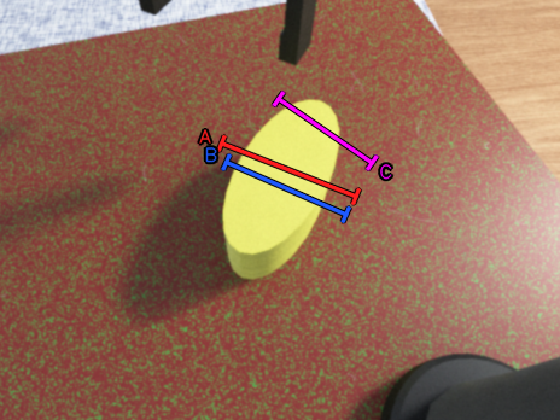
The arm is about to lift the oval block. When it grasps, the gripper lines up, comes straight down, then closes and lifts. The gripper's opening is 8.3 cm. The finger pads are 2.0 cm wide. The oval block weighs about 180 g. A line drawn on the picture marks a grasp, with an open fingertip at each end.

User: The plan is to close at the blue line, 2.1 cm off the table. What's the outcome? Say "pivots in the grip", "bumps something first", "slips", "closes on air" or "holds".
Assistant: holds
